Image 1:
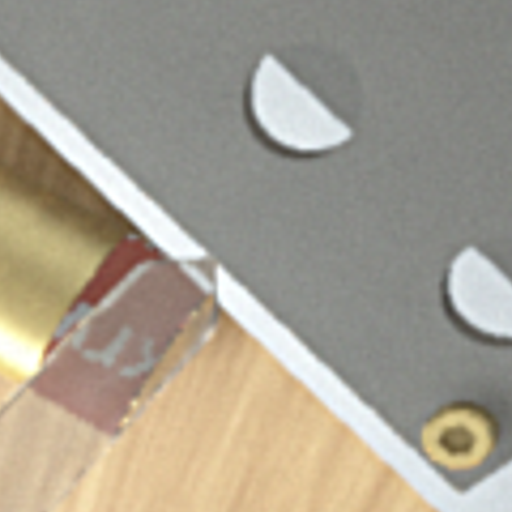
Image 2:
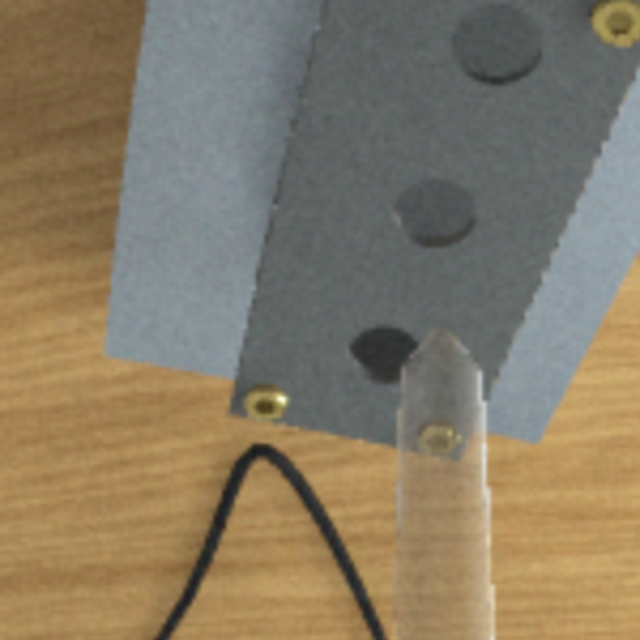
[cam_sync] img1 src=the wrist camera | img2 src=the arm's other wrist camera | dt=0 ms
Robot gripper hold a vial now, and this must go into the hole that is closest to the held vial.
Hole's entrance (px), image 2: [435, 213]
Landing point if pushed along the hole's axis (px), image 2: [438, 189]
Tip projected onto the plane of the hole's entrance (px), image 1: [337, 124]
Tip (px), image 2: [440, 333]
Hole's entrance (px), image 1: [302, 102]
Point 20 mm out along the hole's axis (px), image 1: [220, 186]
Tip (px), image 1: [204, 268]
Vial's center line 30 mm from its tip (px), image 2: [442, 537]
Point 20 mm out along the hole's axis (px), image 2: [436, 298]
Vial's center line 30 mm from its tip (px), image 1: [50, 432]
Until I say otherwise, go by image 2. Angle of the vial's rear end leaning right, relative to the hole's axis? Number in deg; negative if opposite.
0
